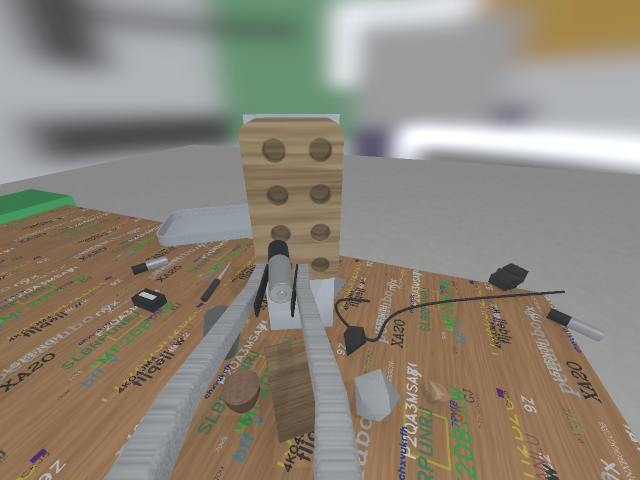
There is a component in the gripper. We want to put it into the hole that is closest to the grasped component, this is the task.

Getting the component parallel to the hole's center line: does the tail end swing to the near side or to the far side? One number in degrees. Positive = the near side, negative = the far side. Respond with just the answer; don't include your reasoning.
-1
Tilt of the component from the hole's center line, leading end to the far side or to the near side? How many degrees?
far side, 1°
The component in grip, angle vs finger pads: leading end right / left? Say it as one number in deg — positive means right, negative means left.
-10
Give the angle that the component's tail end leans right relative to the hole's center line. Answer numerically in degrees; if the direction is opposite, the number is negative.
+6
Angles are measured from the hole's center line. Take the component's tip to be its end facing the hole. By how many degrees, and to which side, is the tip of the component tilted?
6° to the left
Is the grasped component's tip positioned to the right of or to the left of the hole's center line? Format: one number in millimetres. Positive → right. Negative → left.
-0.8
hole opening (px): (280, 234)
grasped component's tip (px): (278, 248)
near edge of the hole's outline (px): (281, 225)
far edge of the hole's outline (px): (279, 242)
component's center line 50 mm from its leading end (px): (281, 293)
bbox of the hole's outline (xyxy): [270, 225, 290, 242]
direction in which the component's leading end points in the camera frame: [-0.18, -0.48, 0.86]
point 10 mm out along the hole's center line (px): (280, 240)
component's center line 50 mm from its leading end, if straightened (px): (272, 294)
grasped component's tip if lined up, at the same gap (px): (278, 252)
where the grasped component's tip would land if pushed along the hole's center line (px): (280, 230)
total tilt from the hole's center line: 6°
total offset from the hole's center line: 3.3 mm
